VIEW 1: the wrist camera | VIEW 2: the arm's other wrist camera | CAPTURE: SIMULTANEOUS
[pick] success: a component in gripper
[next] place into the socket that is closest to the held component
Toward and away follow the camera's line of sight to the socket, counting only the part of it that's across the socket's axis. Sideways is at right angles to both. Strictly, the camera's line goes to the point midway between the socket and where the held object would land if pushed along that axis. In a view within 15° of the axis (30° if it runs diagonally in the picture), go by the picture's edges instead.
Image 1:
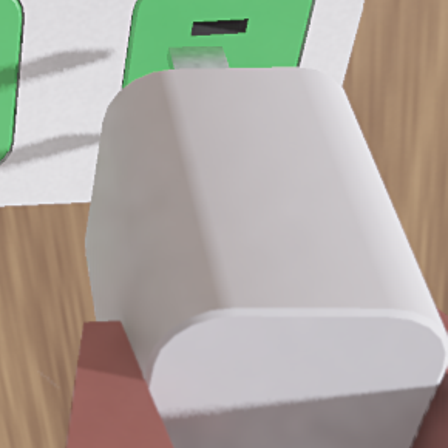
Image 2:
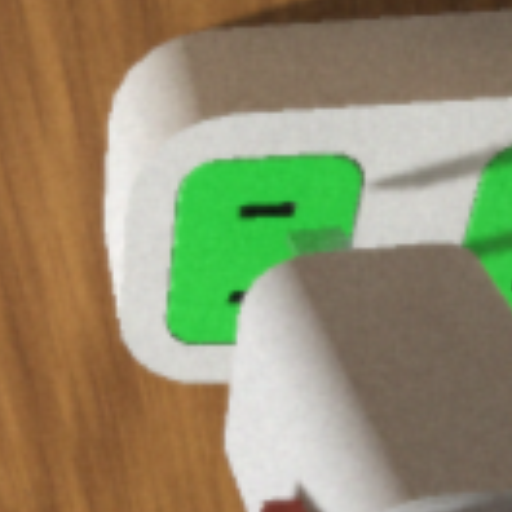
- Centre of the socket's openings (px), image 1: [210, 72]
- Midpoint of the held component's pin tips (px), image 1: [185, 94]
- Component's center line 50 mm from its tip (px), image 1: [261, 377]
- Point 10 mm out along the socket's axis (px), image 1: [230, 114]
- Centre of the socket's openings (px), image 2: [260, 254]
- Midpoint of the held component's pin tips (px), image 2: [305, 278]
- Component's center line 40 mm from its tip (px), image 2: [412, 495]
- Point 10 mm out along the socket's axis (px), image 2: [275, 303]
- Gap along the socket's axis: 5 mm
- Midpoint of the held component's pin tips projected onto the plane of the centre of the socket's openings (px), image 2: [297, 253]
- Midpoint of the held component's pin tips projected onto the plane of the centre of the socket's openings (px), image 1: [175, 73]

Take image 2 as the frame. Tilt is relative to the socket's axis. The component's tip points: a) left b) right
a

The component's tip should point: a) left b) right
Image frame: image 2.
b

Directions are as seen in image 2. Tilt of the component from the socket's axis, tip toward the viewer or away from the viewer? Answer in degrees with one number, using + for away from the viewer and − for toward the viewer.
+1

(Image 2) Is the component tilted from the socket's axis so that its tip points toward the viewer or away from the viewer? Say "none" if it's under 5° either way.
none
